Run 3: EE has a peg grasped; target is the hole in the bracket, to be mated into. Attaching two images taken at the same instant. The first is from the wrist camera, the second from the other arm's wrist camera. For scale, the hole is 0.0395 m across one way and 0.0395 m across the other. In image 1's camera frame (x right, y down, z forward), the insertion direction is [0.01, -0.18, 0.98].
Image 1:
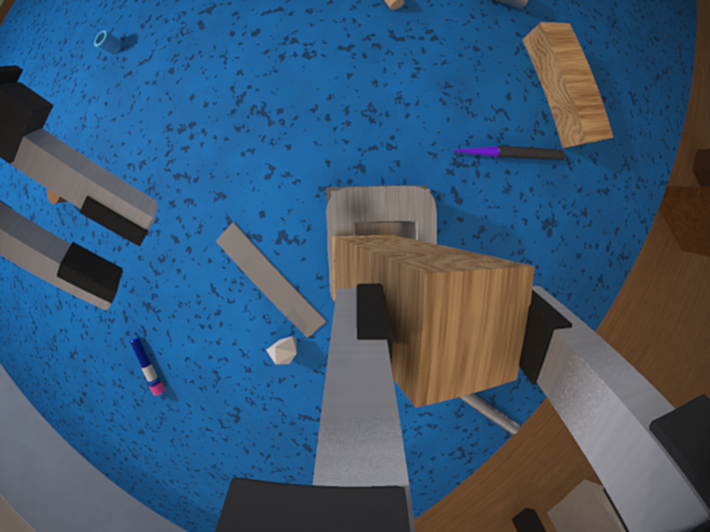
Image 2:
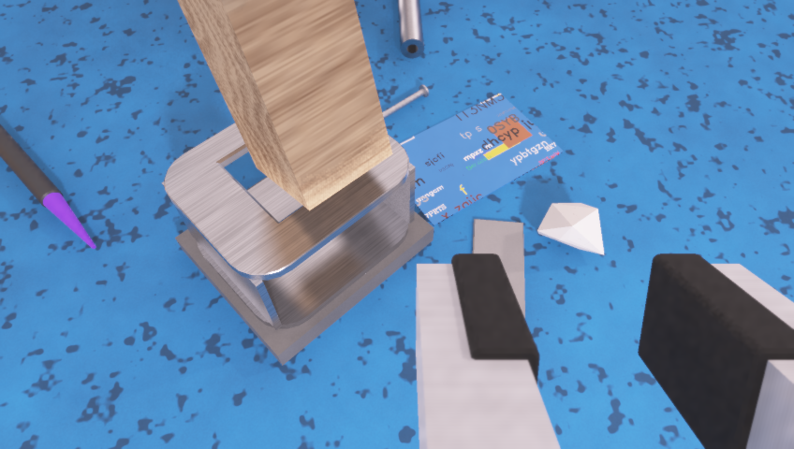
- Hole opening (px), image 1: [386, 253]
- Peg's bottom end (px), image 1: [363, 266]
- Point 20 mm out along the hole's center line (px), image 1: [389, 258]
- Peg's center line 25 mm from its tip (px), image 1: [376, 274]
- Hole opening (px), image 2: [288, 163]
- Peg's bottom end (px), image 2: [323, 161]
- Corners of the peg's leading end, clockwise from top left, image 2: [256, 167], [334, 119], [392, 154], [309, 210]
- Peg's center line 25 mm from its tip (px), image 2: [303, 106]
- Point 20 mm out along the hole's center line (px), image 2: [279, 128]
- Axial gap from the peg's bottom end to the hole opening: 9 mm
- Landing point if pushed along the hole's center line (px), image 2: [325, 175]
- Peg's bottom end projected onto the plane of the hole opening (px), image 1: [363, 264]
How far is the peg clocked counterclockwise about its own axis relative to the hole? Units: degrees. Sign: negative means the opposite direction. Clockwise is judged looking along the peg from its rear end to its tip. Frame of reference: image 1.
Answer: -2
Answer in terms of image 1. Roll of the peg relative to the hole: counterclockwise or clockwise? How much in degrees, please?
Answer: Clockwise, 2°
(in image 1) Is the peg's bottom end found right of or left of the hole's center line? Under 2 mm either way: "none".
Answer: Left
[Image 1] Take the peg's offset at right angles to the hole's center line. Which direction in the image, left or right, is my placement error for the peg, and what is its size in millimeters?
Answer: Left, 15 mm
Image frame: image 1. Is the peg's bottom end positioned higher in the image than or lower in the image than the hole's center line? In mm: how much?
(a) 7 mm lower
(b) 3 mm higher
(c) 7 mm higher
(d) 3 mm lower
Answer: a
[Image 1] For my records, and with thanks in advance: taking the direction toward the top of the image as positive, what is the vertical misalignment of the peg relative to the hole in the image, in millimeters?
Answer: -7 mm
